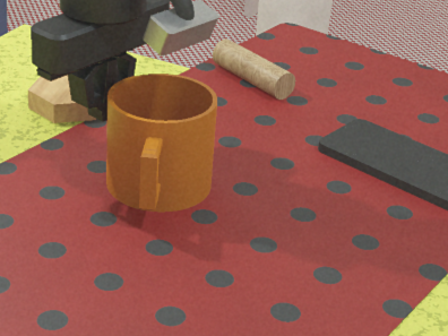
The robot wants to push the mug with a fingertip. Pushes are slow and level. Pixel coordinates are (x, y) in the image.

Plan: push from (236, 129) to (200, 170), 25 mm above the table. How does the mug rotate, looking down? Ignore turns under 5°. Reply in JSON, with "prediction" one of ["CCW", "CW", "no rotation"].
{"prediction": "CW"}
